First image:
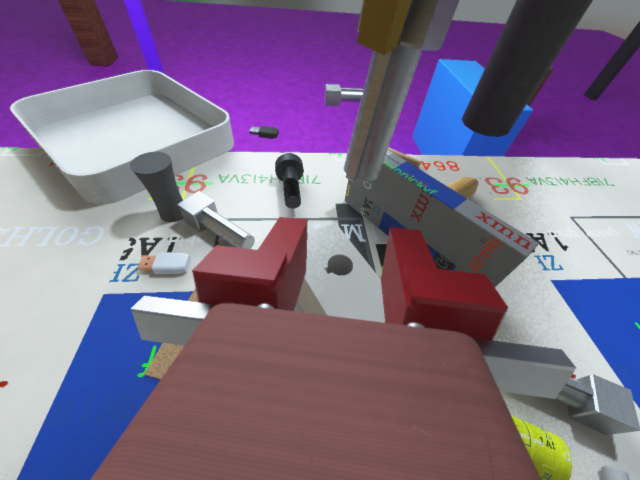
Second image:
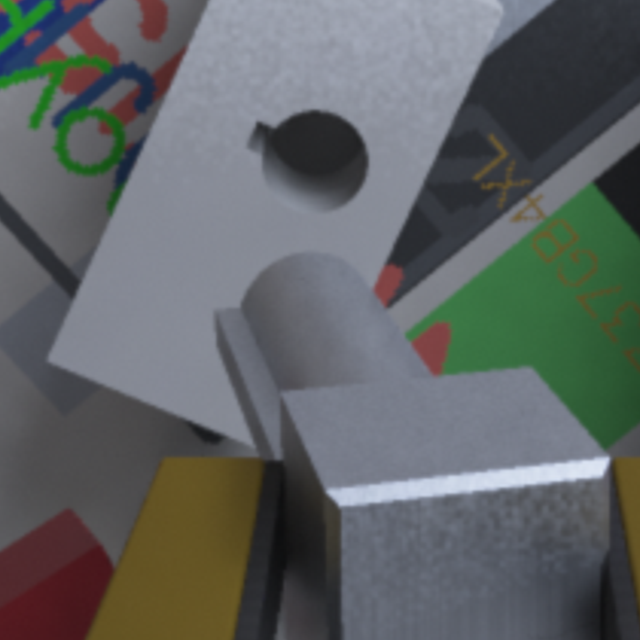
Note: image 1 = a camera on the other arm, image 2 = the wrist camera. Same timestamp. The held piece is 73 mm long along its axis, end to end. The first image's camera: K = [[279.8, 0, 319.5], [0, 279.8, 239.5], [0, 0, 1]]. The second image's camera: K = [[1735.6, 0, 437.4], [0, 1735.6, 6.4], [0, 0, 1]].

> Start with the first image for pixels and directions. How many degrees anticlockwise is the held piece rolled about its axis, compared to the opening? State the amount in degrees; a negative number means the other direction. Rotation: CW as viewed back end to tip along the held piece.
25
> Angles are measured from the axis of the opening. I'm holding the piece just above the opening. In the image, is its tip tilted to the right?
No
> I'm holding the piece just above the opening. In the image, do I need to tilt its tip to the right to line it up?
Yes
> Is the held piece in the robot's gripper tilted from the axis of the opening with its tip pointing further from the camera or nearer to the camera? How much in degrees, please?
nearer, 11 degrees
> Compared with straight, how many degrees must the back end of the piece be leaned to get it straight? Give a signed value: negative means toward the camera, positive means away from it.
-11°
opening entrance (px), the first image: [340, 264]
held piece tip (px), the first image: [360, 173]
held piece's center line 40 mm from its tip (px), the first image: [389, 76]
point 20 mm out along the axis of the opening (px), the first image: [344, 245]
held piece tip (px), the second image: [306, 316]
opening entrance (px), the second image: [315, 162]
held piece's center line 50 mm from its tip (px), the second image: [405, 494]
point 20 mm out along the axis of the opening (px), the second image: [313, 195]
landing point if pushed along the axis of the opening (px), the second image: [314, 162]
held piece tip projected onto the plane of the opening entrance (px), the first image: [340, 264]
